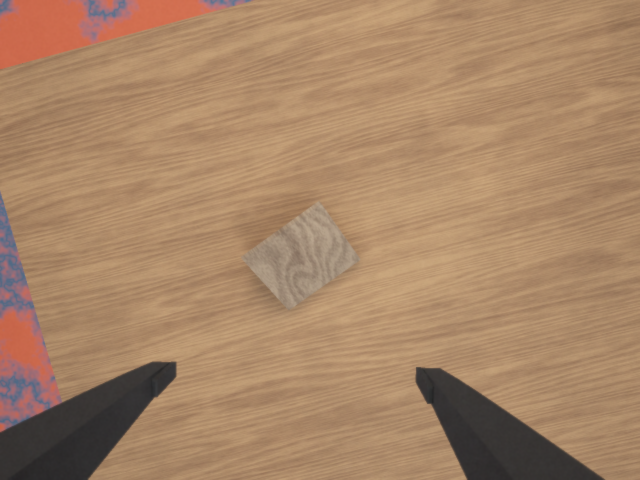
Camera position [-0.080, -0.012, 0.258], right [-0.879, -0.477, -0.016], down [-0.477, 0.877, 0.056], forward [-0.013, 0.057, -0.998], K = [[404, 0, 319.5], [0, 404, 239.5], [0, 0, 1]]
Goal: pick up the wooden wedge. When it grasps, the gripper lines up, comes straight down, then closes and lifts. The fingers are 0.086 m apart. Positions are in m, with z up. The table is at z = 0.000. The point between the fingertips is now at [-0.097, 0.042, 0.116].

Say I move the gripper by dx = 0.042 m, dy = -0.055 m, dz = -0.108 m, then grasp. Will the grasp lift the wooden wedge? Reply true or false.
false

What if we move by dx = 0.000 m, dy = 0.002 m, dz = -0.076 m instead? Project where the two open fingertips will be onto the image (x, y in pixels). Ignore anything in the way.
[225, 320] and [382, 324]

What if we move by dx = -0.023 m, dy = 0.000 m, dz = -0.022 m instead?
[244, 374] and [451, 379]

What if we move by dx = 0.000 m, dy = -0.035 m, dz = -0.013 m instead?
[229, 280] and [451, 284]

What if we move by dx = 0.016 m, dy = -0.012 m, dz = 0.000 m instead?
[153, 318] and [392, 323]

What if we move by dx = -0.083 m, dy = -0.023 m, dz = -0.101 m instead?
[375, 338] and [517, 341]

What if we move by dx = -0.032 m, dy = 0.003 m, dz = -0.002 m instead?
[252, 415] and [487, 421]
